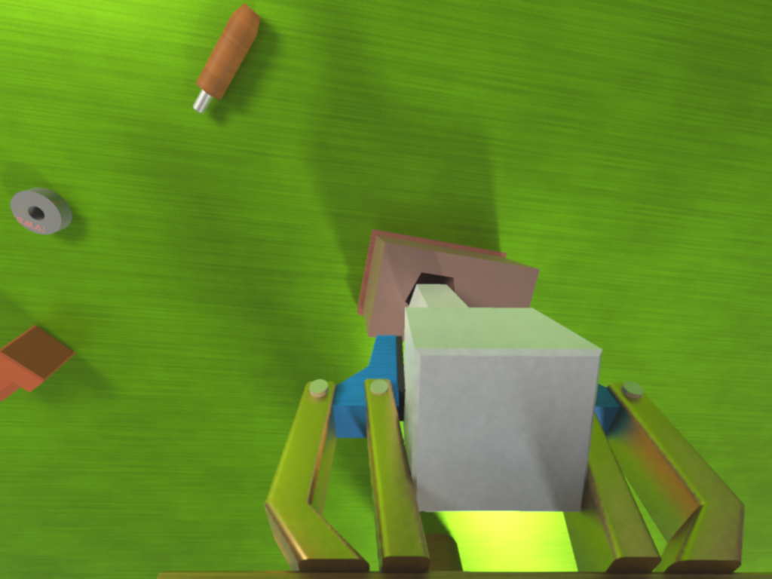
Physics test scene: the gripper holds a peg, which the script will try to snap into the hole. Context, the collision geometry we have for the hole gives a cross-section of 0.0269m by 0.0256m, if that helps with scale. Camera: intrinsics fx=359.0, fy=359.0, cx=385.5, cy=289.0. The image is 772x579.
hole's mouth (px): (432, 297)
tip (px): (430, 304)
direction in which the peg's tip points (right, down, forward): [0.00, -0.19, 0.98]
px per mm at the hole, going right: 2.0
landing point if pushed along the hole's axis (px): (429, 302)
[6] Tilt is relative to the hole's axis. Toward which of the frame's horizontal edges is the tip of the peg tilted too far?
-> Toward the bottom edge
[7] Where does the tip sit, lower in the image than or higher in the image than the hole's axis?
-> lower
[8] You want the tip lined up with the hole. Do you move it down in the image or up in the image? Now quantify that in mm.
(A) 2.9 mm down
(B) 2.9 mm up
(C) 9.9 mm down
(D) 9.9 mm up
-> B
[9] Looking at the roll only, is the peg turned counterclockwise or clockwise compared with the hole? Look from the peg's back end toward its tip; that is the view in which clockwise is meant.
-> counterclockwise
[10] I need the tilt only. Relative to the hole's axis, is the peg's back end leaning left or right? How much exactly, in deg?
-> left, 7°
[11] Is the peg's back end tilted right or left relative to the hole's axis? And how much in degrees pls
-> left, 7°
